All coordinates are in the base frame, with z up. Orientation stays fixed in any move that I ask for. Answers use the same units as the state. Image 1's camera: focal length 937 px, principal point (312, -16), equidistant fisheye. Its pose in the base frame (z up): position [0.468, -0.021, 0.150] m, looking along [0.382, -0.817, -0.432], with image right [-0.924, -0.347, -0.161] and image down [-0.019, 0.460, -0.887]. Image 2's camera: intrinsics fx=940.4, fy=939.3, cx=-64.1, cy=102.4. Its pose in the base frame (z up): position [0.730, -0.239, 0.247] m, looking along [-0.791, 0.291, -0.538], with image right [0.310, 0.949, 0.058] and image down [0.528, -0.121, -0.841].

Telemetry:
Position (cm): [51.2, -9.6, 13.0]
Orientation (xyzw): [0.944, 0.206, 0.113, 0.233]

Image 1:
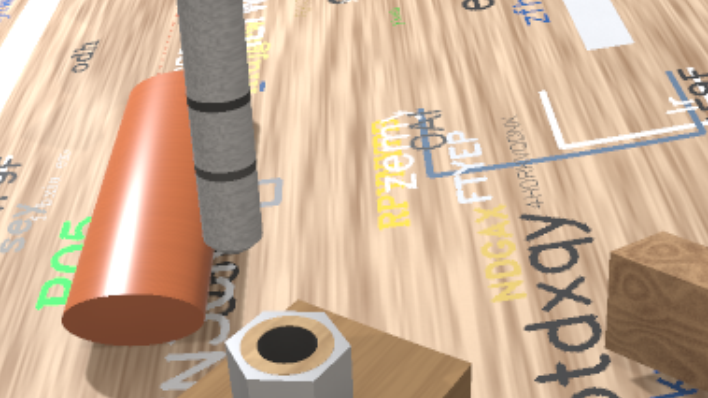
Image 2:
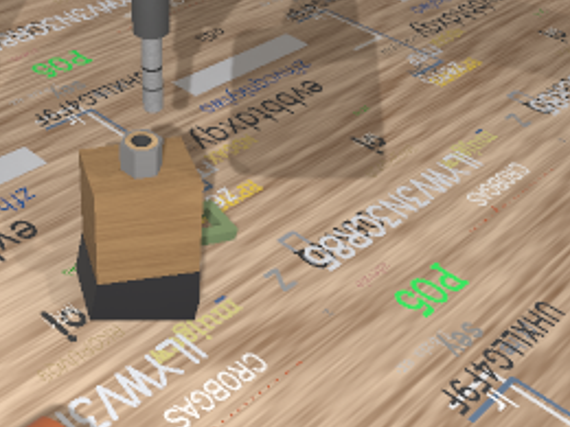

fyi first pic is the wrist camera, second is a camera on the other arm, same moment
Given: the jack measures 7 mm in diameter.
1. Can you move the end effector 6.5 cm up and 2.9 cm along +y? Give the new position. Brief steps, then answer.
Now at [51.2, -9.6, 13.0]
Move by [0.0, 2.9, 6.5]
x: 51.2 + 0.0 = 51.2
y: -9.6 + 2.9 = -6.7
z: 13.0 + 6.5 = 19.5
So: [51.2, -6.7, 19.5]
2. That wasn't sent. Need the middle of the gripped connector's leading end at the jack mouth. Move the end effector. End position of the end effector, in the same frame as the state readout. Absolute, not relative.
[50.9, -9.6, 11.5]
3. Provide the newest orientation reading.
[0.944, 0.206, 0.113, 0.233]
